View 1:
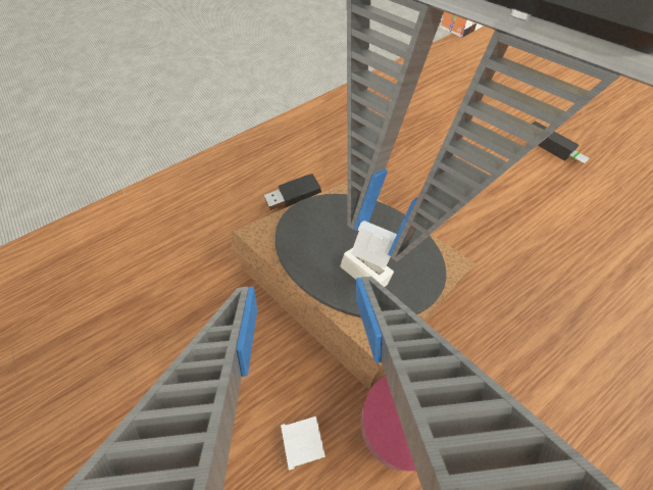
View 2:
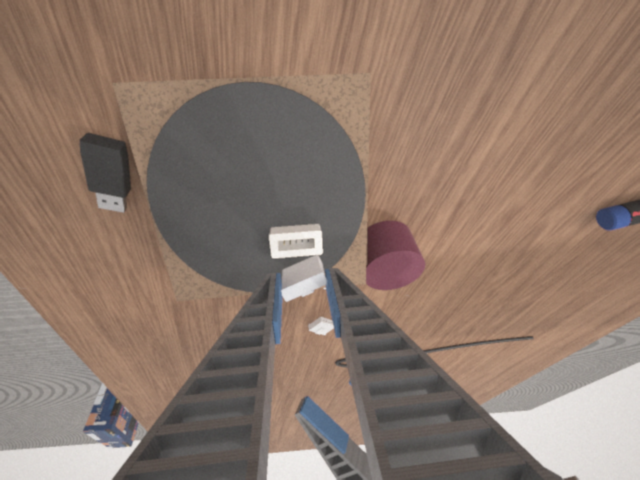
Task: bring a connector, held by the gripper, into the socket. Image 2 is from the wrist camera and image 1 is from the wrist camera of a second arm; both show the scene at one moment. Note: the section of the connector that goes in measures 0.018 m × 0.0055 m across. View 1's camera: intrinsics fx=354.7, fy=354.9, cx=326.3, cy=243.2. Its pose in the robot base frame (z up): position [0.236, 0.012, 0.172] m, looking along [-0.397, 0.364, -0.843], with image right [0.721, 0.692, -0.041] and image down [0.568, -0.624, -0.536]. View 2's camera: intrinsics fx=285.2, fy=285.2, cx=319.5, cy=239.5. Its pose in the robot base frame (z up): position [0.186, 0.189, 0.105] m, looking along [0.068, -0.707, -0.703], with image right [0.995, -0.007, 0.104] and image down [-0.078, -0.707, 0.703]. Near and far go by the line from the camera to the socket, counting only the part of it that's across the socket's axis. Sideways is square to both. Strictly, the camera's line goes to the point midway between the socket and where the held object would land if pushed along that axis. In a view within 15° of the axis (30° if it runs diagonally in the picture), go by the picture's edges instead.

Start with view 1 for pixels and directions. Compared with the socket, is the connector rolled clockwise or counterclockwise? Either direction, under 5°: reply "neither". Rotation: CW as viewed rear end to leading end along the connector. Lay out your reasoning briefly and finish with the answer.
Across its leading end, its midline runs from (352, 251) to (385, 265)
Matched to the socket, that would run from (355, 248) to (383, 269)
So it's rolled about 21° counterclockwise
Final answer: counterclockwise
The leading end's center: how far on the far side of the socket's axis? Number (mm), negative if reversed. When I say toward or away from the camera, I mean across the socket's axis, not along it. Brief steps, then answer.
View 1: leading end at (369, 258), socket at (368, 262)
View 2: leading end at (302, 266), socket at (296, 244)
Let g be the gap along the axis, d the offset away from view 1's camera, and s the offset to the right in view 1
s ≈ -0.8 mm
In view 1 it looks 2.0 mm out along the axis: 0.75 g + 0.66 d = 2.0
In view 2 it looks 10.4 mm out along the axis: 0.41 g - 0.83 d - 0.37 s = 10.4
Solving: g = 9.3 mm, d = -7.6 mm
Final answer: -7.6
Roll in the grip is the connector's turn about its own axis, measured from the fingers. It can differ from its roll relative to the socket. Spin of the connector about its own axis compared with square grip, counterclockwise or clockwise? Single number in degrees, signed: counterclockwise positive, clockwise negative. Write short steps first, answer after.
Across its leading end, its midline runs from (352, 251) to (385, 265)
Square in the fingers, that would run from (355, 248) to (383, 269)
So it's rolled about 21° counterclockwise
Final answer: +21
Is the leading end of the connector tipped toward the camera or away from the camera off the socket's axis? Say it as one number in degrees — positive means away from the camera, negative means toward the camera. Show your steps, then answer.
If it were straight, the connector would be seen about 49° from end-on
It's seen about 49° from end-on
Its rear end leans 49 - 49 = 0°
Final answer: 0
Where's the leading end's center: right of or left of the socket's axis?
left
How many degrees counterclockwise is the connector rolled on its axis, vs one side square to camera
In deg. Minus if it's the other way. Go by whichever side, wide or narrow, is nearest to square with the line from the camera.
-1
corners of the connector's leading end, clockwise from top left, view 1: (353, 248), (387, 262), (384, 269), (350, 254)
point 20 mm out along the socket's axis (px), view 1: (380, 234)
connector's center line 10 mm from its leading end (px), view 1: (375, 243)
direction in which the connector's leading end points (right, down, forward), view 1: [-0.22, 0.73, 0.65]
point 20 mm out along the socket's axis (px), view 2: (297, 263)
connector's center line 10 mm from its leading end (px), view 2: (303, 277)
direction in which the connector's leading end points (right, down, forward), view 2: [-0.09, -0.40, 0.91]
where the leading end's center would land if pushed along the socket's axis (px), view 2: (301, 257)
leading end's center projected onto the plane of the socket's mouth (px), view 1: (363, 271)
